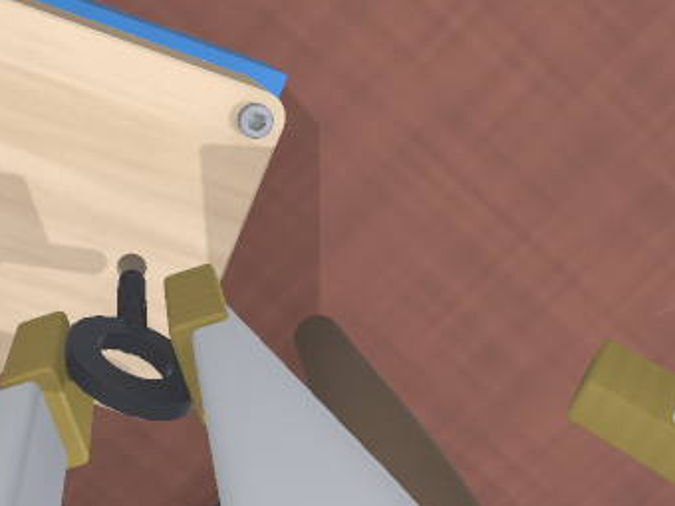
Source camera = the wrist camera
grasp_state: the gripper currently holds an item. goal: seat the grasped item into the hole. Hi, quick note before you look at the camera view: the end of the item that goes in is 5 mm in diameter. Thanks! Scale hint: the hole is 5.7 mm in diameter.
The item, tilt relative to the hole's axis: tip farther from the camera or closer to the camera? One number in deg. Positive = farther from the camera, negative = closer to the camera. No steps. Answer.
0
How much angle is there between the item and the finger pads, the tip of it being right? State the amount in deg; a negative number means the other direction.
0
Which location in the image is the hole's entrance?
(131, 267)
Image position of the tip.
(131, 281)
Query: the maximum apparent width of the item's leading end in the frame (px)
27 px
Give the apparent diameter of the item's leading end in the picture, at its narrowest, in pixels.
25 px
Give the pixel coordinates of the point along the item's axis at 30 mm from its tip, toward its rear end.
(131, 371)
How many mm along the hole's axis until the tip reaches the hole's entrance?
6 mm
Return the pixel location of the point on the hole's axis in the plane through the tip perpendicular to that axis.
(131, 281)
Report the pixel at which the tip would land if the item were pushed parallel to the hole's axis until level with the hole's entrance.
(131, 267)
